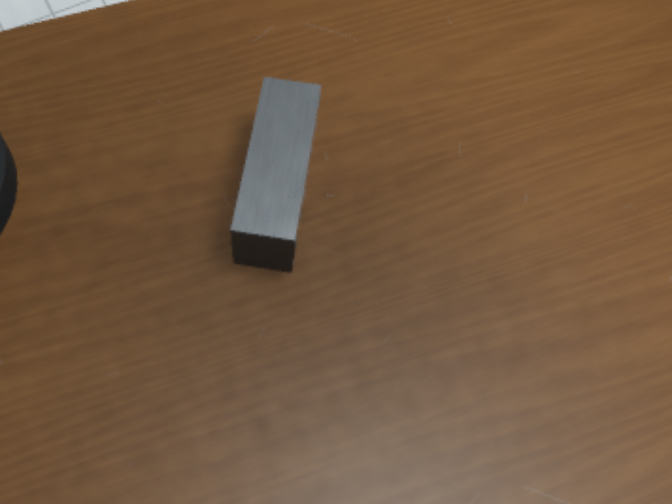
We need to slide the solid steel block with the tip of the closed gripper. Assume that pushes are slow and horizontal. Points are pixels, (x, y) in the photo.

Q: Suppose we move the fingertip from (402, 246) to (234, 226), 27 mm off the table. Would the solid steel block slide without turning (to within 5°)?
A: No
